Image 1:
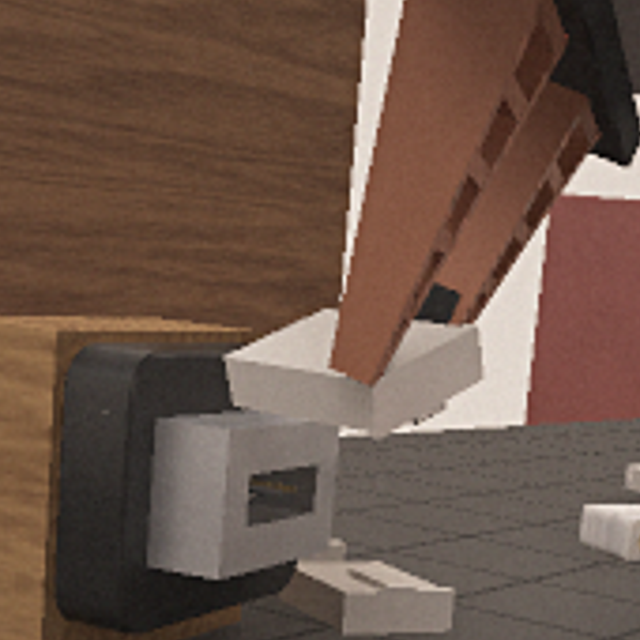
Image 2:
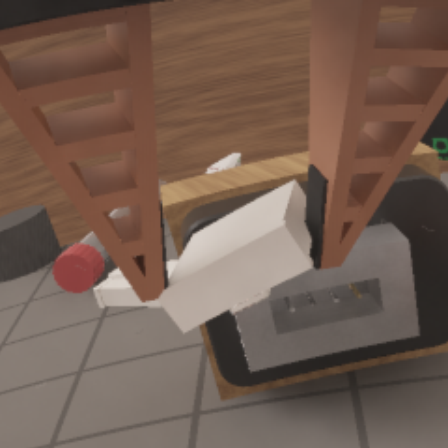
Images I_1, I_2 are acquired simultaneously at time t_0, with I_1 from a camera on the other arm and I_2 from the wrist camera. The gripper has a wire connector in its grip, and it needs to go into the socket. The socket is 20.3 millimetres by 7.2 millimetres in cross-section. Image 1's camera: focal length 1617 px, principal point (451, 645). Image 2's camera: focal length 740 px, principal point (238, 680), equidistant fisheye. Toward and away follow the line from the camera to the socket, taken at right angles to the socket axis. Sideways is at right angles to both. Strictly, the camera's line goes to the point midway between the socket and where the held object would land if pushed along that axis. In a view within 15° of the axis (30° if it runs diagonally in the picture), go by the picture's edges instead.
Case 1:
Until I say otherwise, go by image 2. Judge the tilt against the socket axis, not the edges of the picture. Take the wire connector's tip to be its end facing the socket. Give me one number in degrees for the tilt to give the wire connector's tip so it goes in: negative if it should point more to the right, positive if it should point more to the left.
+14°

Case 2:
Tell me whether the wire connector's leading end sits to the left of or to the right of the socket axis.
Left

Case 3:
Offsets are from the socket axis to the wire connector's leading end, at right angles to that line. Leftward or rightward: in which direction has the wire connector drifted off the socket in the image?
Leftward

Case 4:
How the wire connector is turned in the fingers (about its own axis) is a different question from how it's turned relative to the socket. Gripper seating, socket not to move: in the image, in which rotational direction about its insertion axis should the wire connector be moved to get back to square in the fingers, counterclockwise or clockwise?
Clockwise

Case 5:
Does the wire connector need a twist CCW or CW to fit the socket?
It needs a 20° twist CW.

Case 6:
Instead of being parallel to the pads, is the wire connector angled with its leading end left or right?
Right

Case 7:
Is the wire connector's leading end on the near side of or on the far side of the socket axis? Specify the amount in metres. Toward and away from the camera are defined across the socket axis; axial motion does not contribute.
Near side, 0.022 m

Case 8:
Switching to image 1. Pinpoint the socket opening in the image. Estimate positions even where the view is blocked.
(283, 494)

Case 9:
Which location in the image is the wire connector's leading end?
(279, 356)

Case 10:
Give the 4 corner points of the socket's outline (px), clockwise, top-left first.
(249, 474), (317, 464), (313, 513), (245, 527)

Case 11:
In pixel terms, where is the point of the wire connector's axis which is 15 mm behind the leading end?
(365, 370)

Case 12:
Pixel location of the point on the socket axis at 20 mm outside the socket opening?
(412, 516)

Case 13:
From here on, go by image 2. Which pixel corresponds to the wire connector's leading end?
(254, 222)

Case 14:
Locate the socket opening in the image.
(327, 305)

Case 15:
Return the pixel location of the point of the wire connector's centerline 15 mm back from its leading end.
(241, 253)

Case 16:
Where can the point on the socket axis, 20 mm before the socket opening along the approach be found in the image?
(354, 352)

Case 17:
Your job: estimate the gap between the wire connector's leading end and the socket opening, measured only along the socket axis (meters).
0.003 m

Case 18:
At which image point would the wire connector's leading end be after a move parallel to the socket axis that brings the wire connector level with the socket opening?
(251, 218)

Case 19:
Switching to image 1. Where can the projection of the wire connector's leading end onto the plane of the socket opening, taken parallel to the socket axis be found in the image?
(260, 353)

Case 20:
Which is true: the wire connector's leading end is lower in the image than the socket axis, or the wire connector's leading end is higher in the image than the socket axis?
Higher

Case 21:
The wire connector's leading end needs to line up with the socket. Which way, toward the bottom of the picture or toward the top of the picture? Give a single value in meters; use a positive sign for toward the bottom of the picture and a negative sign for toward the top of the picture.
+0.019

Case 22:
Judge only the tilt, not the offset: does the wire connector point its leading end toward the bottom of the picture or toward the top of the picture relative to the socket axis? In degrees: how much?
Up, 2°

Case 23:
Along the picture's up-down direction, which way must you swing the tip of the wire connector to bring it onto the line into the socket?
Downward
